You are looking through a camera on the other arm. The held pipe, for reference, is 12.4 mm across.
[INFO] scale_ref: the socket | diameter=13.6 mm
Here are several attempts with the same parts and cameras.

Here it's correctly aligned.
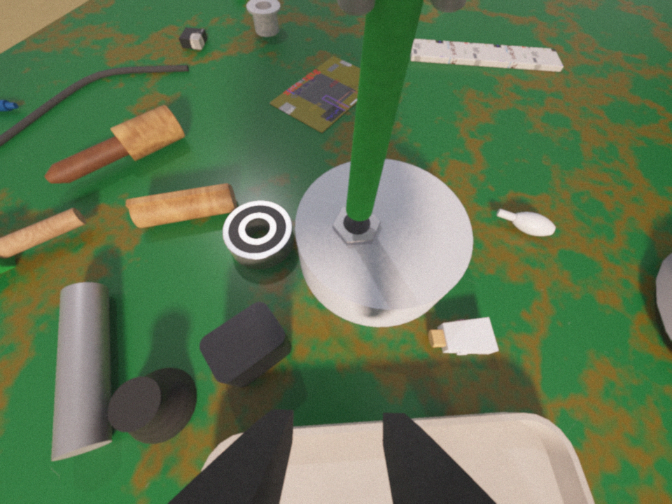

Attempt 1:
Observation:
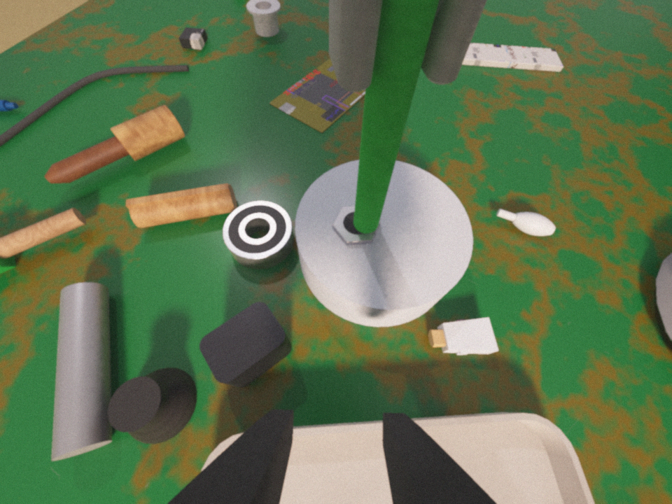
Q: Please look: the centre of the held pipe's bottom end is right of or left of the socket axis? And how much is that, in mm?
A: Right, 4.4 mm
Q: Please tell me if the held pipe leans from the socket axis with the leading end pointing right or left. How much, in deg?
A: Right, 1°
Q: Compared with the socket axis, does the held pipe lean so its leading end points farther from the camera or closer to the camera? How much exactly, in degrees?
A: Farther, 7°
